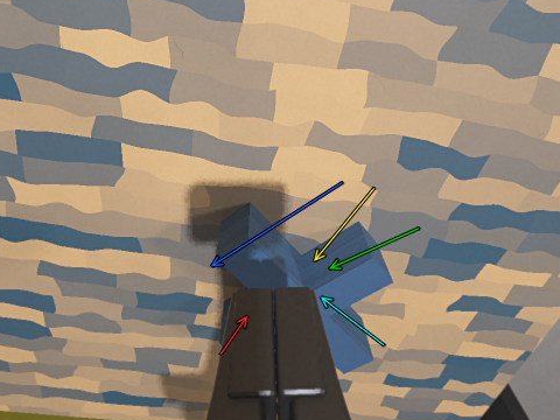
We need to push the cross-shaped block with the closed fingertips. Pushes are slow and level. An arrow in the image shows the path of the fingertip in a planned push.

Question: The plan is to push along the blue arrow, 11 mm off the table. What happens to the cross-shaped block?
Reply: It slides, and turns counterclockwise by about 40° (seen from above).
